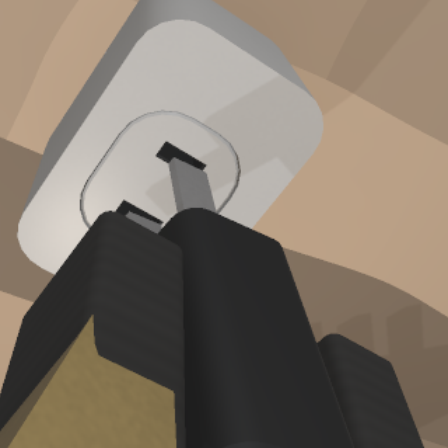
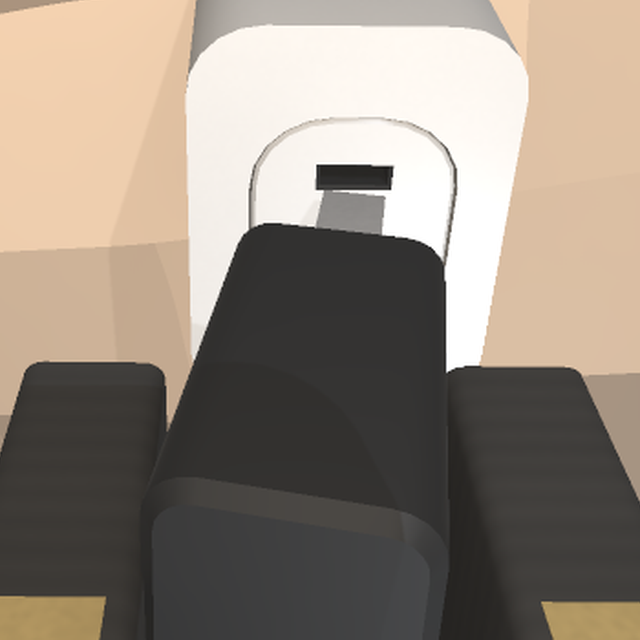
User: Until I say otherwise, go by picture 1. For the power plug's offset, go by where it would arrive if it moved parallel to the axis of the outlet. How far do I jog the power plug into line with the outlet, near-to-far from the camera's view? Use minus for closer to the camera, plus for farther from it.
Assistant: +0.8 mm
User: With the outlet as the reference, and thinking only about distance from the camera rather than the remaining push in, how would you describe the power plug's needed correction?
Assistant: Further from the camera
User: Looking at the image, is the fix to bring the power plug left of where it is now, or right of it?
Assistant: The fix is to bring it left.
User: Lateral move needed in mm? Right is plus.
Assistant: -0.8 mm
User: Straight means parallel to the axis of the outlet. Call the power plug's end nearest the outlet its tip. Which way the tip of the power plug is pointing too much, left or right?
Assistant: It points too much to the left.
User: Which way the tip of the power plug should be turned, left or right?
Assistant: It should be turned to the right.
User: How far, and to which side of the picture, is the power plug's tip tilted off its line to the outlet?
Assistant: 4° to the left
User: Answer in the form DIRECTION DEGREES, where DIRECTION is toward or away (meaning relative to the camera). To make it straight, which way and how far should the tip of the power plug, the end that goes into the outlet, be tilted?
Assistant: away 12
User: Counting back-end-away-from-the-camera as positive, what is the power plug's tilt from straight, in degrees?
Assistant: 12 degrees
